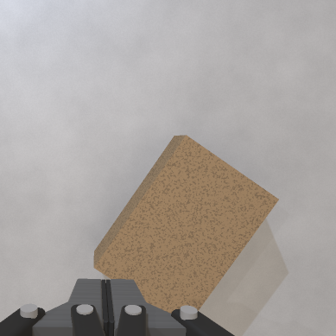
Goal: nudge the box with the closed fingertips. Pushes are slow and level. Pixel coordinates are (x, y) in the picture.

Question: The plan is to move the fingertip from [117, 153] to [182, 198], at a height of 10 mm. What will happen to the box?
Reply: It slides, and turns clockwise by about 35° (seen from above).
